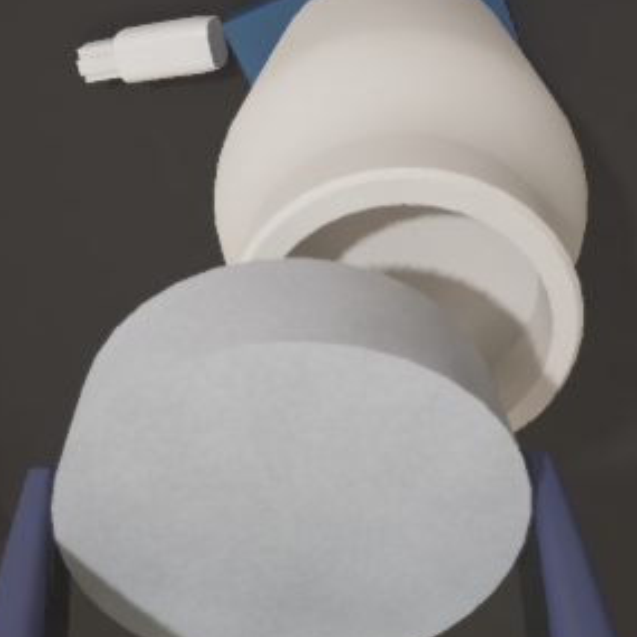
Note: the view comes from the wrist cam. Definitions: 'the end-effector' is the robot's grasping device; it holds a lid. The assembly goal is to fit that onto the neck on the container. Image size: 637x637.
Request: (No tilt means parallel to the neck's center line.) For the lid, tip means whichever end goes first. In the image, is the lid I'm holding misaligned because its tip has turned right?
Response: No
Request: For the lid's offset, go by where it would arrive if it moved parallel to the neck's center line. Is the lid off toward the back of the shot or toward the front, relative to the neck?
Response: Toward the back
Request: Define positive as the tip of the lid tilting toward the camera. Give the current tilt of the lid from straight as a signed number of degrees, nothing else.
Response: -2
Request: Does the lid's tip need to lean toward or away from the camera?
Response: It needs to lean toward the camera.
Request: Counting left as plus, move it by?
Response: -15 mm
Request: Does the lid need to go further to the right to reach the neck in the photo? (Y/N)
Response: Y
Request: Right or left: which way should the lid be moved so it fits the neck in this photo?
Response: right
